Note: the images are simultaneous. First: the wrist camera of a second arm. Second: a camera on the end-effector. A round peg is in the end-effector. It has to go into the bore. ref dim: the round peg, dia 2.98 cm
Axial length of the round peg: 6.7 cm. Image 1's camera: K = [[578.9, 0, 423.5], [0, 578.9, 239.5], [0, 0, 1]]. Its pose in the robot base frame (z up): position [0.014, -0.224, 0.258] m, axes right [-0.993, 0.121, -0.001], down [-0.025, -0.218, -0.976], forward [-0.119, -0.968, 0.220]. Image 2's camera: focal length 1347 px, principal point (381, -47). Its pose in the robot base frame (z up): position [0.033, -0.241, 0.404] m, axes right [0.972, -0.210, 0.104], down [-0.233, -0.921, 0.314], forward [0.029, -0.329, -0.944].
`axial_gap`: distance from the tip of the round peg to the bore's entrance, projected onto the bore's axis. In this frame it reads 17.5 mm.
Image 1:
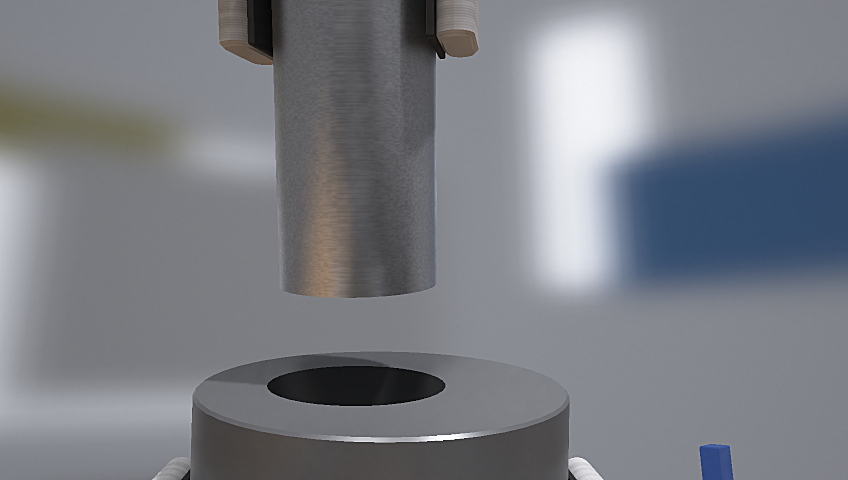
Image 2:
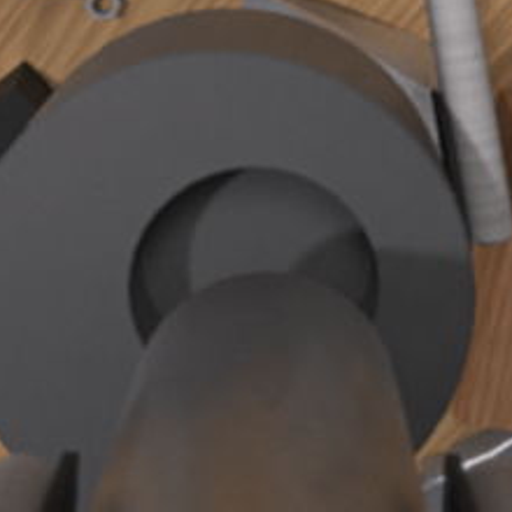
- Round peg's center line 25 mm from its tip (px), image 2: (262, 493)
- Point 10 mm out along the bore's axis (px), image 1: (359, 327)
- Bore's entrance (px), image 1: (357, 382)
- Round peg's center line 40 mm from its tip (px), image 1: (356, 70)
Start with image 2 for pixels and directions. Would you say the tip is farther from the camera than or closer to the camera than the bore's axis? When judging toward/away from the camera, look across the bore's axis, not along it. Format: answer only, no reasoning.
Farther
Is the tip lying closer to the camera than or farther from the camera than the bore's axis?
Farther
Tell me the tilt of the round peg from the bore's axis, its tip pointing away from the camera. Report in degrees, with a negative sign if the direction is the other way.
6
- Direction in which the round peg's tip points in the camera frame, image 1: [0.00, 1.00, 0.09]
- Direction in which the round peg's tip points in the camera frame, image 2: [-0.07, -0.01, 1.00]
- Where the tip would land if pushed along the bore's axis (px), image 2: (268, 339)
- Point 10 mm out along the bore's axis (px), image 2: (251, 319)
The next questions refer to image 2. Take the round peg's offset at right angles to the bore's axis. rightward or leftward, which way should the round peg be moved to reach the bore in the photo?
leftward
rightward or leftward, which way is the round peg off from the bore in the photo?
rightward
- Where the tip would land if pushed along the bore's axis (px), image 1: (356, 374)
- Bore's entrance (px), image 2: (254, 288)
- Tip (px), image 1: (359, 283)
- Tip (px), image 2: (265, 402)
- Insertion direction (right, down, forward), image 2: [-0.06, -0.13, 0.99]
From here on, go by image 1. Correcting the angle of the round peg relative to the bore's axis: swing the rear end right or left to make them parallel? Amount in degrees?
Right, 2°
